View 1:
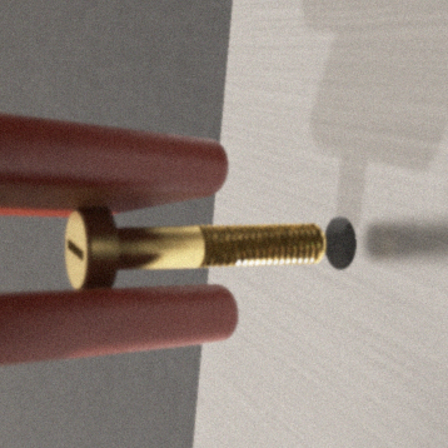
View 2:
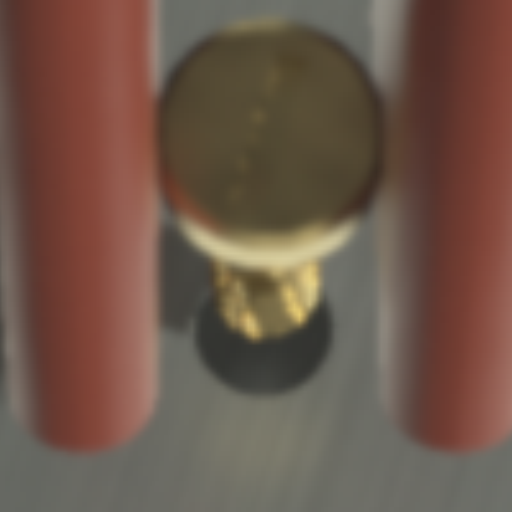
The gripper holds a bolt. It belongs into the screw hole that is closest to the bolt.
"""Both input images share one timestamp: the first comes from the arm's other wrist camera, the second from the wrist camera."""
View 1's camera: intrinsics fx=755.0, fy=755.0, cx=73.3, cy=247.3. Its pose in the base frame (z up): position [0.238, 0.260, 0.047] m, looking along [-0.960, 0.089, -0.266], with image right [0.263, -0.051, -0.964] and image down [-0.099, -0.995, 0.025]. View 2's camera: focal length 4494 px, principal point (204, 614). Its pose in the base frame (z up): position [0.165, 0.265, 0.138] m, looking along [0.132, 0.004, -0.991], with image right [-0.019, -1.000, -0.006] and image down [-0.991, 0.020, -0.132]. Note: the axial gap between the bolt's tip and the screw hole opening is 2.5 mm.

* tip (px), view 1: (314, 243)
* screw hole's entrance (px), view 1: (339, 243)
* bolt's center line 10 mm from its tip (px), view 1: (186, 246)
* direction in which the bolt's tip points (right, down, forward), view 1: [0.96, -0.03, 0.27]
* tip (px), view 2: (264, 285)
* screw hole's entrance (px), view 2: (263, 327)
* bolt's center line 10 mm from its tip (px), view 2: (267, 205)
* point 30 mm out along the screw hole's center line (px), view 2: (272, 56)
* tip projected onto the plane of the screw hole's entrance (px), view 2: (264, 304)
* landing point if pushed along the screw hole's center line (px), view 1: (345, 242)

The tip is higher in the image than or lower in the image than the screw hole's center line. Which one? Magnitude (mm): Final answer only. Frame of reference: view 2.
1 mm higher

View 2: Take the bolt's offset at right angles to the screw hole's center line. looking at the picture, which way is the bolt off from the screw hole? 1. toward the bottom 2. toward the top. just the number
2

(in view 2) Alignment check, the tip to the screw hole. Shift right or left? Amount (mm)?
0 mm

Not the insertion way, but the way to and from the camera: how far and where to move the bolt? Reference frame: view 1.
1 mm farther from the camera

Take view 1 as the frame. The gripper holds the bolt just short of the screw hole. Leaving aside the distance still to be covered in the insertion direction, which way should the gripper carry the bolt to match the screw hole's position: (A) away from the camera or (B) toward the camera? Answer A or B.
A
